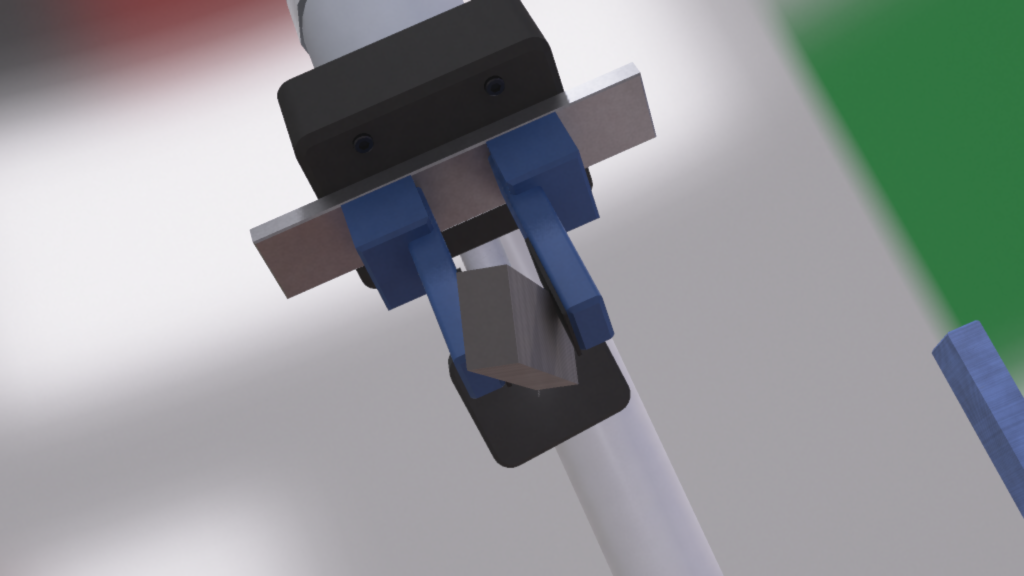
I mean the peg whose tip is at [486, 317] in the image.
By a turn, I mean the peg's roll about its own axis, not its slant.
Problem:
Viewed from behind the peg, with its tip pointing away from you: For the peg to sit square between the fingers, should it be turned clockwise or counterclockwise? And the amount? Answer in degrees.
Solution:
Clockwise, 17°
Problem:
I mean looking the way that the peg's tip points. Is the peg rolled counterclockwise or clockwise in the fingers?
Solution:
Counterclockwise
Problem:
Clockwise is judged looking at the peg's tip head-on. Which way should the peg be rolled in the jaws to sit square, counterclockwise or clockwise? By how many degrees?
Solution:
Counterclockwise, 17°
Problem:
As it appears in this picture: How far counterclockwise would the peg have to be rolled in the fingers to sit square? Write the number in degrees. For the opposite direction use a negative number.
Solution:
17
